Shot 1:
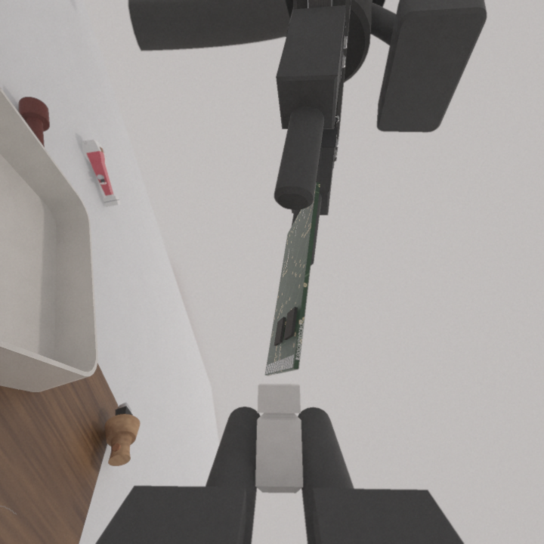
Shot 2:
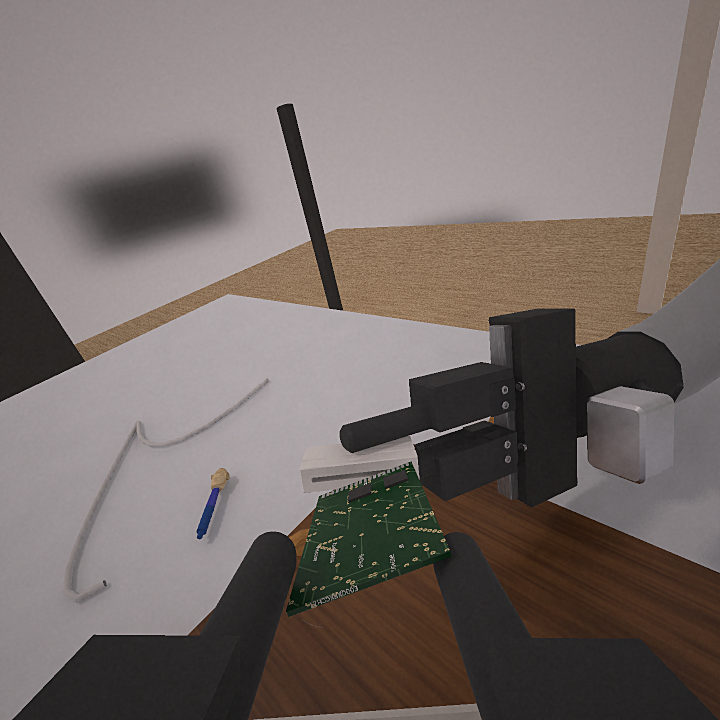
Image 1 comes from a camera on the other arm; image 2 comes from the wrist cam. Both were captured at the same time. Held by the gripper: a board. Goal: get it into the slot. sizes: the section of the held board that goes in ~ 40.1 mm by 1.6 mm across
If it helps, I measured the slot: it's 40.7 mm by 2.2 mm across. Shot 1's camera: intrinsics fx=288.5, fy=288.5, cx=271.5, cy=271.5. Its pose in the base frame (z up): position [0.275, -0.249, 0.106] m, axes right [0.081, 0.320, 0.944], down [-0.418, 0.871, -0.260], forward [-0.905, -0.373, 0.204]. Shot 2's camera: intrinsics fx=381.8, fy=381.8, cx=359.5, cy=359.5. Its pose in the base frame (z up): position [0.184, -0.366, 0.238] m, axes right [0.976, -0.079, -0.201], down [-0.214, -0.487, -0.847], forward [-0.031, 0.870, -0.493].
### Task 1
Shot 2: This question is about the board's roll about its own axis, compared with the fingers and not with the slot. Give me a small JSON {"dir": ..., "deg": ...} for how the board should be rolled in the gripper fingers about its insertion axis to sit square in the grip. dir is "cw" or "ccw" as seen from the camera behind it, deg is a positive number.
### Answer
{"dir": "cw", "deg": 21}
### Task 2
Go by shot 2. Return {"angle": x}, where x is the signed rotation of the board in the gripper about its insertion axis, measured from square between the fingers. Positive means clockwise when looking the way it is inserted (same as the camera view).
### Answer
{"angle": -21}
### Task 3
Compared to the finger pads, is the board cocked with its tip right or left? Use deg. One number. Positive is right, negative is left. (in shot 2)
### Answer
0
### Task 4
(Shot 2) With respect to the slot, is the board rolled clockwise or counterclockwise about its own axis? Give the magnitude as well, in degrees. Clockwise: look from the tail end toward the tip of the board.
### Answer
counterclockwise, 14°
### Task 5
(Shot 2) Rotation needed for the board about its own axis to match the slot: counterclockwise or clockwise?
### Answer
clockwise
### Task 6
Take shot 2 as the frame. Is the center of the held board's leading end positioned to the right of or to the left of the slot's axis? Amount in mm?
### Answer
right, 2.4 mm
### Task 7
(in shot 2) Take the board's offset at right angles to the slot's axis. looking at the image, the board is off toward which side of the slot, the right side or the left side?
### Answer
the right side
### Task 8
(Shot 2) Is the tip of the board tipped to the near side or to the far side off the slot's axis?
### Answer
far side
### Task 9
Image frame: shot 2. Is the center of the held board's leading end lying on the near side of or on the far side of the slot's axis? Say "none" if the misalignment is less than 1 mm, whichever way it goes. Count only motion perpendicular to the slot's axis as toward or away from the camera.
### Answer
none
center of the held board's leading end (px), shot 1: [278, 373]
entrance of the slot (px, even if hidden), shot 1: [278, 388]
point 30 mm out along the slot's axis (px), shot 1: [278, 305]
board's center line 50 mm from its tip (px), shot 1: [296, 247]
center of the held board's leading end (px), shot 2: [365, 480]
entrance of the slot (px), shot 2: [359, 475]
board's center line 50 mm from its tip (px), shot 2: [367, 543]
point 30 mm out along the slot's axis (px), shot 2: [360, 517]
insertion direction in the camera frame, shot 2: [-0.01, -0.18, 0.98]
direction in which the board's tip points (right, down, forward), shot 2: [0.01, -0.03, 1.00]
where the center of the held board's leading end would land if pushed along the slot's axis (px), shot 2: [365, 474]
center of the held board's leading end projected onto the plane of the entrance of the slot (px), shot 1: [278, 388]
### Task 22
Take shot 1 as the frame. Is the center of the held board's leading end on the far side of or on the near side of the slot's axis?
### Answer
near side
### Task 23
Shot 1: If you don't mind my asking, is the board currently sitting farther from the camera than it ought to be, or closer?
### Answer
closer
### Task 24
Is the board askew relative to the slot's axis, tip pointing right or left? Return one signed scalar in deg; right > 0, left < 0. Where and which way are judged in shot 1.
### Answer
-9
